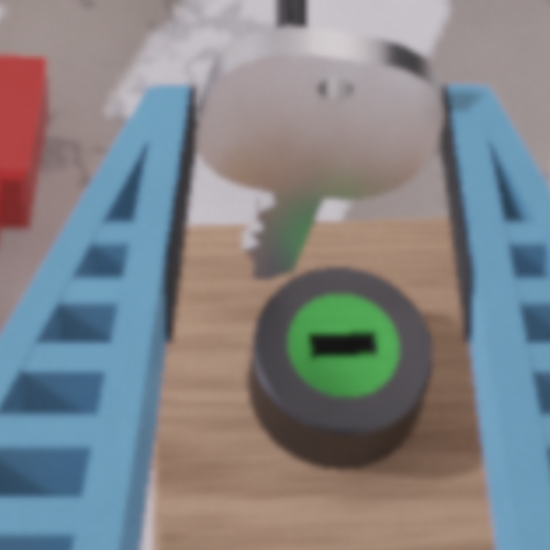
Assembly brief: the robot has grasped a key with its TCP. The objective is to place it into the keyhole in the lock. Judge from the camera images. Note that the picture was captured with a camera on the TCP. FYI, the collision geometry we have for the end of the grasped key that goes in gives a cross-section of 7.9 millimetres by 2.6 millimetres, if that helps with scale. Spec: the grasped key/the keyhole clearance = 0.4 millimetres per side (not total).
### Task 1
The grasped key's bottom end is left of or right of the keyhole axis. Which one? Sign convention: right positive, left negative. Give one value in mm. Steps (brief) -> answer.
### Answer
Bottom at (259, 270), keyhole at (343, 344)
Gap along the axis ≈ 2.7 mm
Pushed straight in, it lands at (257, 282)
Its miss has a component of 94.2 px left
Scale that way ≈ 7.82 px/mm
Offset = 94.2 / 7.82 = 12.0 mm
Answer: -12.0

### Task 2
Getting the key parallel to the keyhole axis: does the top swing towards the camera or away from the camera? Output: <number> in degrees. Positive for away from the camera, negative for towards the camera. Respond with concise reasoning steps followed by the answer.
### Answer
If it were straight, the key would be seen about 33° from end-on
It's seen about 32° from end-on
Its top leans 33 - 32 = 1° towards the camera, so its bottom points away from the camera
Answer: 1

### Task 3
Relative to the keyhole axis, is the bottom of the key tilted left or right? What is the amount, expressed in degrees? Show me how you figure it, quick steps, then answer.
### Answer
Bottom at (259, 270)
30 mm back along its center line: (311, 137)
If it were straight, that would be at (277, 123)
The difference has a component of 35.3 px right
At about 8.58 px/mm, that's 35.3 / 8.58 = 4.1 mm
Its top leans asin(4.1 / 30) = 8° that way, so its bottom points left
Answer: 8° left

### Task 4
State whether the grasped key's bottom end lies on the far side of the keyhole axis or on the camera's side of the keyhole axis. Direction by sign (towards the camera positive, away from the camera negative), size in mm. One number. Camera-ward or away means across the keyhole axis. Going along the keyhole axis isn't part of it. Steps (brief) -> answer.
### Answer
Bottom at (259, 270), keyhole at (343, 344)
Gap along the axis ≈ 2.7 mm
Pushed straight in, it lands at (257, 282)
Its miss has a component of 46.5 px away from the camera
Scale that way ≈ 7.04 px/mm
Offset = 46.5 / 7.04 = 6.6 mm
Answer: -6.6

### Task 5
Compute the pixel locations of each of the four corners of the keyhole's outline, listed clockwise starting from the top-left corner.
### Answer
(308, 333), (375, 331), (379, 355), (310, 358)

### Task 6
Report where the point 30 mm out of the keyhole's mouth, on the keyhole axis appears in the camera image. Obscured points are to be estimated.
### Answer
(371, 202)
